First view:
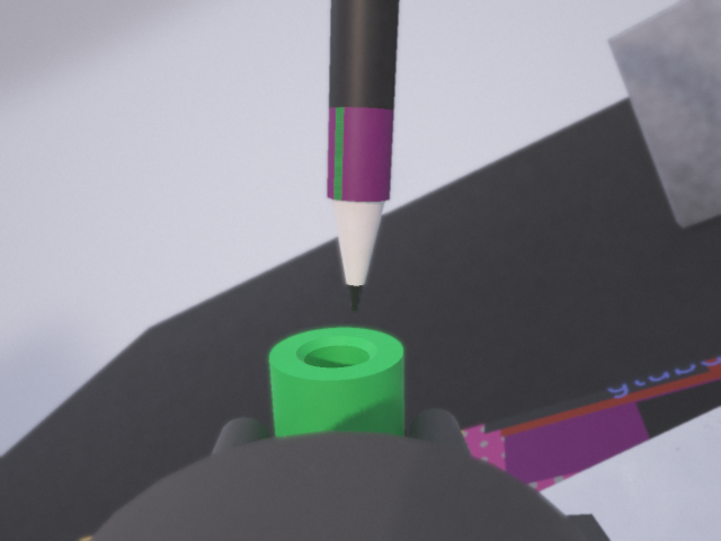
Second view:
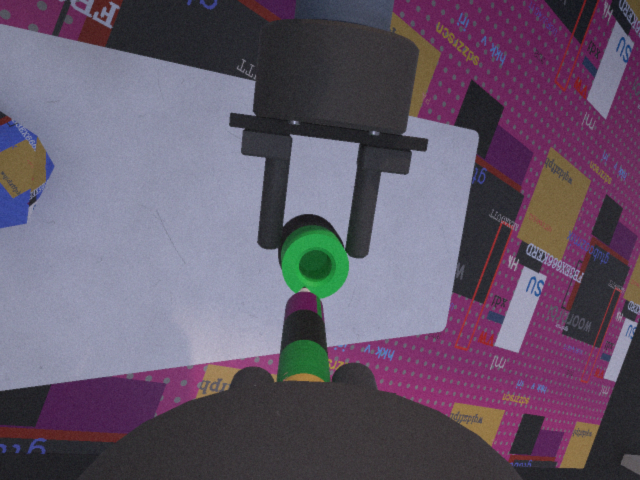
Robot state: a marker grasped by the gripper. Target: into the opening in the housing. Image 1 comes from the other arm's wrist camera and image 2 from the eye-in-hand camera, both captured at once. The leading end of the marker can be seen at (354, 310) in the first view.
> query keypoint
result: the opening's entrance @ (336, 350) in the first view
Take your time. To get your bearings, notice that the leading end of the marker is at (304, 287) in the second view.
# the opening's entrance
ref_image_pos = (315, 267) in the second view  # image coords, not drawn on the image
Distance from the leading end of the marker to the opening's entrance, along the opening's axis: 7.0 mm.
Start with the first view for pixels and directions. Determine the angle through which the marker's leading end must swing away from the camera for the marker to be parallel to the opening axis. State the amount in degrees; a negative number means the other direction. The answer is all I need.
0
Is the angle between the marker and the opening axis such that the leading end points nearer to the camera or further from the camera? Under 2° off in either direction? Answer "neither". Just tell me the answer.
neither
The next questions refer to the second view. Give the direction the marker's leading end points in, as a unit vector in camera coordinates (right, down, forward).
[-0.03, -0.21, 0.98]
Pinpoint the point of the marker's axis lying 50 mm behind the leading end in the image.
(304, 333)
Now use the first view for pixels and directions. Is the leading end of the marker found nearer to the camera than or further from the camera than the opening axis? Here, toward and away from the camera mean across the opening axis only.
Further
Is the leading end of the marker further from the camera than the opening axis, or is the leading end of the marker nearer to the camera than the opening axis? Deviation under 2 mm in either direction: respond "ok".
Further
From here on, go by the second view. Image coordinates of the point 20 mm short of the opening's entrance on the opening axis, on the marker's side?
(319, 279)
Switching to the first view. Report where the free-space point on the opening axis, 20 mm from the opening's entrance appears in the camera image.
(332, 266)
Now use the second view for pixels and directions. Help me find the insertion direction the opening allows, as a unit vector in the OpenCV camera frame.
[-0.10, -0.21, 0.97]
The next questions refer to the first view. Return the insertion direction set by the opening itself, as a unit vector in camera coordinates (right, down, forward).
[0.03, 0.97, 0.24]
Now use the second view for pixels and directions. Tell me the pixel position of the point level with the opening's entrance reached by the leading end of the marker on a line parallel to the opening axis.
(303, 283)
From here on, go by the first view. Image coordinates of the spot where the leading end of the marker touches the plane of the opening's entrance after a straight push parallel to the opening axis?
(355, 337)
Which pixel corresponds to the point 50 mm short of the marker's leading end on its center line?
(361, 94)
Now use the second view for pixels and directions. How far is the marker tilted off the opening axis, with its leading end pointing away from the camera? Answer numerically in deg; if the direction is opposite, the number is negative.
1
